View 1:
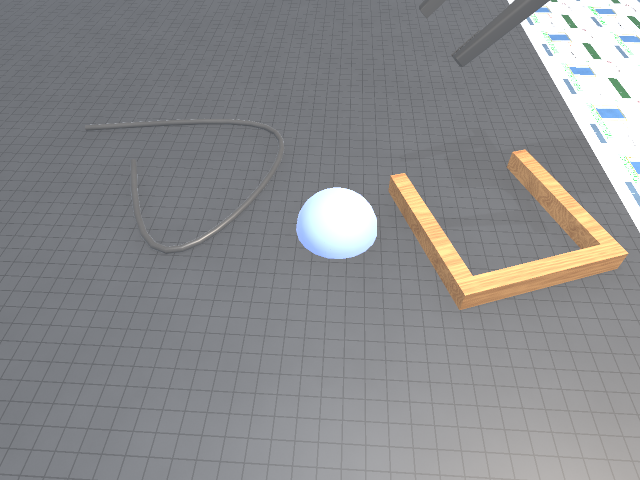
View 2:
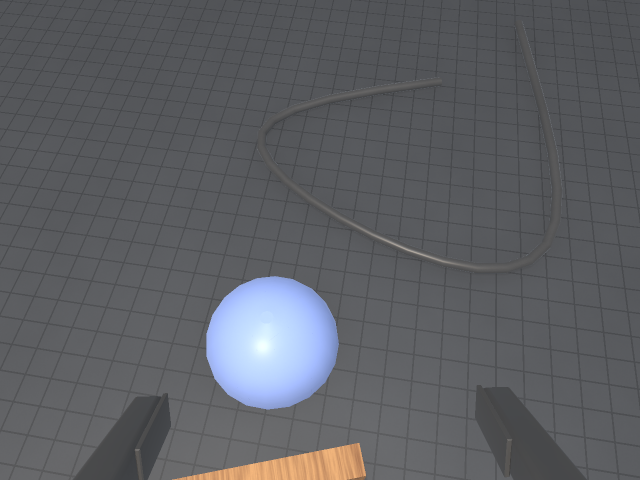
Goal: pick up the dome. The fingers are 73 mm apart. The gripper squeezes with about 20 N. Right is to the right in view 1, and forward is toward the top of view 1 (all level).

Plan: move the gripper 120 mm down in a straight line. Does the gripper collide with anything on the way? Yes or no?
No
